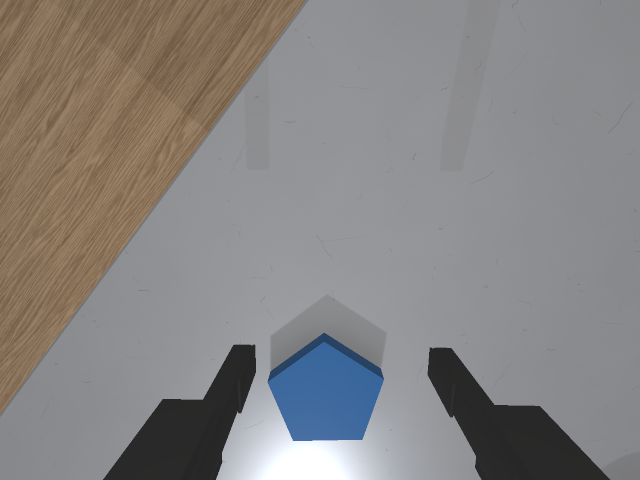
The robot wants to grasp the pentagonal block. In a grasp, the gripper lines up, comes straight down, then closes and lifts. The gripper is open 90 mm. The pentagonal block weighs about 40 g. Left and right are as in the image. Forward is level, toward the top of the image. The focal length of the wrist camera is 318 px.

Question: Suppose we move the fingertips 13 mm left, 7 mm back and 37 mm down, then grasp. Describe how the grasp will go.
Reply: It slips out as the fingers close.

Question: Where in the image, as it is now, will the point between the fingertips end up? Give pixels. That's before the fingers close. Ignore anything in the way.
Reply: (317, 337)

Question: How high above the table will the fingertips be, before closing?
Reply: 6 mm

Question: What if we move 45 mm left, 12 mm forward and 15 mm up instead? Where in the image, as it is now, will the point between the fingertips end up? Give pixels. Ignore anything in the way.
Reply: (248, 352)
